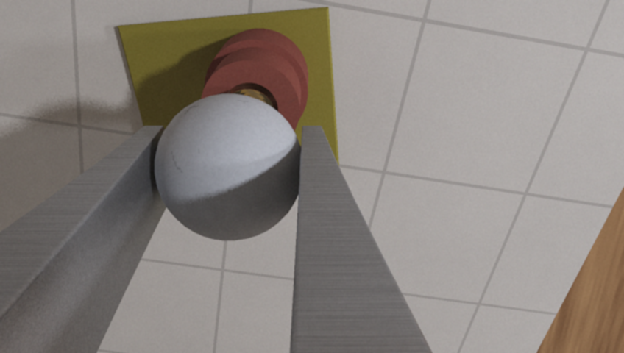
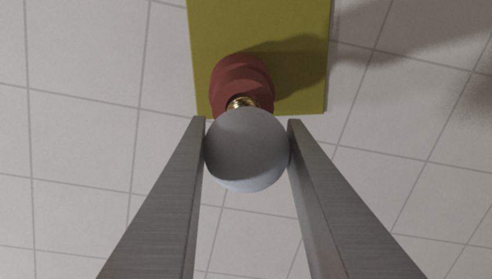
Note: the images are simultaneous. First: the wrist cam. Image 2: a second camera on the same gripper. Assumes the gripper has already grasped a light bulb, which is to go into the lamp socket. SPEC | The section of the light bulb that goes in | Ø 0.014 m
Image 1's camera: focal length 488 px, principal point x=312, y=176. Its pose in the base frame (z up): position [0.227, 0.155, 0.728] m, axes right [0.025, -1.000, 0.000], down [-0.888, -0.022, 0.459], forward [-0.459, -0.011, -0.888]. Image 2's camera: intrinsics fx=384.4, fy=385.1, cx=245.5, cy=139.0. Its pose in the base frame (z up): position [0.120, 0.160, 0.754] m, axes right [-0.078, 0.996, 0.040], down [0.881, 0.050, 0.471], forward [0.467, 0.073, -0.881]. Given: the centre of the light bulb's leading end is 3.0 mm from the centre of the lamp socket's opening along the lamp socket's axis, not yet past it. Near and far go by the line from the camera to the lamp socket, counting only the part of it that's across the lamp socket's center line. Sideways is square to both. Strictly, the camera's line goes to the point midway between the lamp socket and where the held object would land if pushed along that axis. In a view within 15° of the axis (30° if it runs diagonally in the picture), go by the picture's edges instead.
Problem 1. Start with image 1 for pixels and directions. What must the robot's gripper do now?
It's lined up and straight, so push it straight in.
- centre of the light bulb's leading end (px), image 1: x=248, y=113
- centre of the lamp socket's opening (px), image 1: x=250, y=109
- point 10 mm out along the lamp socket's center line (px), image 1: x=245, y=123
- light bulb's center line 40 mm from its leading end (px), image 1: x=224, y=188
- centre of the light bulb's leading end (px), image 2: x=243, y=111
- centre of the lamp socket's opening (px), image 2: x=242, y=108
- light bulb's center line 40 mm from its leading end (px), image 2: x=247, y=163
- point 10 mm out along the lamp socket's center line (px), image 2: x=243, y=119
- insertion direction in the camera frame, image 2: [-0.04, -0.47, 0.88]
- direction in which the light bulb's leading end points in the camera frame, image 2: [-0.04, -0.47, 0.88]
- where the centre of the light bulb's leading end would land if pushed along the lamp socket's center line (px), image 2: x=243, y=108
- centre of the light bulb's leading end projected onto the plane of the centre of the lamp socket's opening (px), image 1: x=250, y=109
